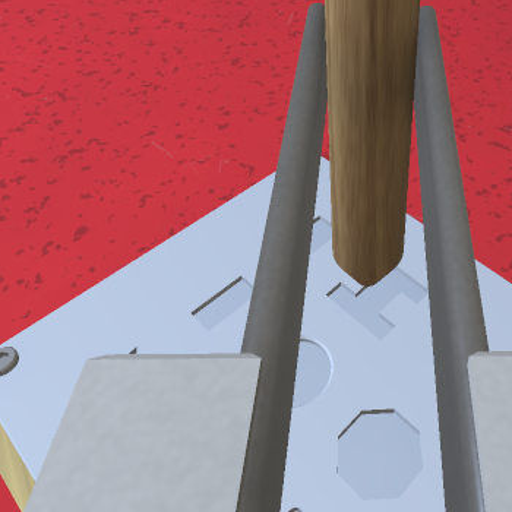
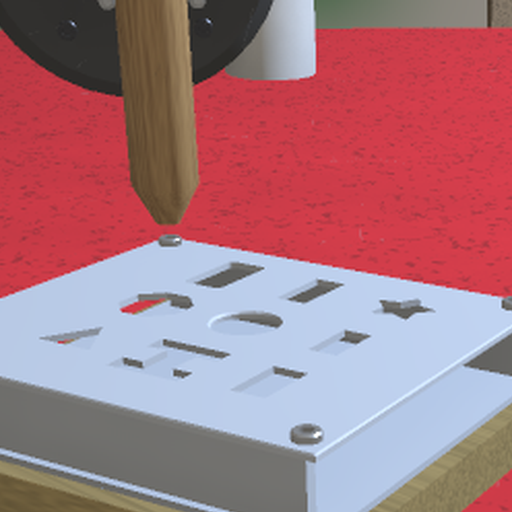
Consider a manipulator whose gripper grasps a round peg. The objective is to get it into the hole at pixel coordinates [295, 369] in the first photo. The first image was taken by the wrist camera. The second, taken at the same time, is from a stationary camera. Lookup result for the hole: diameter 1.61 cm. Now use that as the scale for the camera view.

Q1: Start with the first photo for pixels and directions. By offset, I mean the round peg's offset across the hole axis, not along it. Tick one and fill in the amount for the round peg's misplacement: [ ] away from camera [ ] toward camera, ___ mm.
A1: Away from camera, 3.5 mm
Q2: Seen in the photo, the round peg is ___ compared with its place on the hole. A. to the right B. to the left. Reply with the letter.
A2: A
